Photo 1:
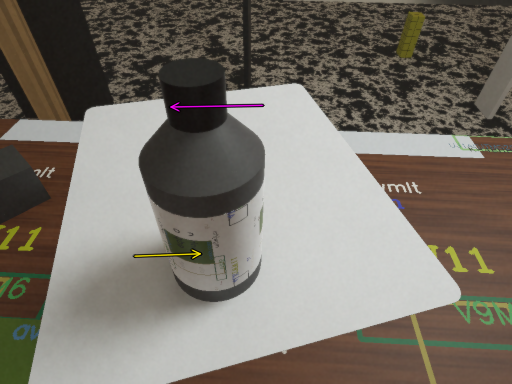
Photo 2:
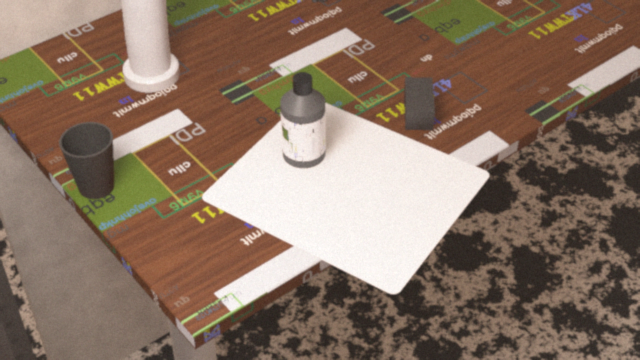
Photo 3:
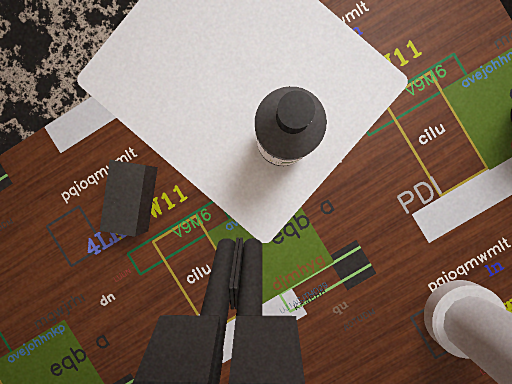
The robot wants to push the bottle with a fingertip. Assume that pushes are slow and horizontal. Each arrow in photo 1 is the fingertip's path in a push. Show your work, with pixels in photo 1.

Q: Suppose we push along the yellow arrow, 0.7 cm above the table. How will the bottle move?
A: Center of mass: (210, 206)
Path: (134, 256) to (200, 253)
The push is 0.7 cm up, and the edge of the base is 3.2 cm past the center of mass.
Tipping takes table friction over about 4.6, and most tables have less.
Answer: It slides along, and stays upright.
